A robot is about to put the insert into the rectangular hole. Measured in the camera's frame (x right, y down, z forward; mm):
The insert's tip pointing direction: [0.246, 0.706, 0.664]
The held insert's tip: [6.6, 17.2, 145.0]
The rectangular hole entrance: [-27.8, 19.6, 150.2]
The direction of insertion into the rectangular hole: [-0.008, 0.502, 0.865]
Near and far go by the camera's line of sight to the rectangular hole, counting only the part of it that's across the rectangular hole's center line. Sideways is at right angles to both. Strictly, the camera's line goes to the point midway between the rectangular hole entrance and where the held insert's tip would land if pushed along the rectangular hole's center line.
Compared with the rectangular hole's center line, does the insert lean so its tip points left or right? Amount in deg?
12° right

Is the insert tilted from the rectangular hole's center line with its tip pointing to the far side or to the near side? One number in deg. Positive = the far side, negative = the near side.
-19

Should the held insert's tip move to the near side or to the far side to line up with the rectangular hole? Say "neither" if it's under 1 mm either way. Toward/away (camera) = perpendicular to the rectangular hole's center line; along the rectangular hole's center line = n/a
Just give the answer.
far side

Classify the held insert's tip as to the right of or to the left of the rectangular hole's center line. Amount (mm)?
33.8 mm right
